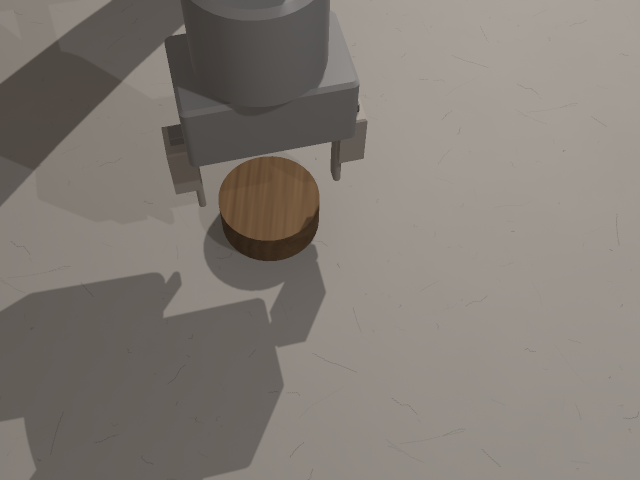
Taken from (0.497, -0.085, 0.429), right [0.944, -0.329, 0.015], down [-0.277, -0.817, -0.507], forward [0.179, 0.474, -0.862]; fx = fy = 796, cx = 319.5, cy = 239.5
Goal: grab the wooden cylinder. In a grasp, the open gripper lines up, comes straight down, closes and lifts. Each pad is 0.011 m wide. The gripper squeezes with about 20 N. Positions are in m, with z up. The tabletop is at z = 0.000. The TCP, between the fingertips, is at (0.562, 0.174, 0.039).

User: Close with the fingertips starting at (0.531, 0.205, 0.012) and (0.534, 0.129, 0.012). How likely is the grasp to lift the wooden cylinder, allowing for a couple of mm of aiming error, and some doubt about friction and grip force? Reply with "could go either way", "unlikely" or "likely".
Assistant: unlikely
